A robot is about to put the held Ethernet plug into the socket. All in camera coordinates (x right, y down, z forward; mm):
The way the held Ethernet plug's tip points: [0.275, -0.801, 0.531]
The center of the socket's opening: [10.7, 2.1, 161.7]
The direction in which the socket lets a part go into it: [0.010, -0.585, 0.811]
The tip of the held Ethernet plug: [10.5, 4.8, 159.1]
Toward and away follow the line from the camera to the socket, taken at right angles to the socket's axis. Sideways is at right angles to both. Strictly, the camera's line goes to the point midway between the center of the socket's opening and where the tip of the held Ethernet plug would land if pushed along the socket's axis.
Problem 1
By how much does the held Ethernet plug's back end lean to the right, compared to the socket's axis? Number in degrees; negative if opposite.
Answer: -17
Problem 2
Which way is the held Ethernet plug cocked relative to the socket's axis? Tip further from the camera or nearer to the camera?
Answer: nearer
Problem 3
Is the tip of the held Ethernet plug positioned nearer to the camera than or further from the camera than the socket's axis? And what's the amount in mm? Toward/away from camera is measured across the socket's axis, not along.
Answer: 0.7 mm further
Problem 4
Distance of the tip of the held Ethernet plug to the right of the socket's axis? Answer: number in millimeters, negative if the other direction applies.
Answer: -0.3
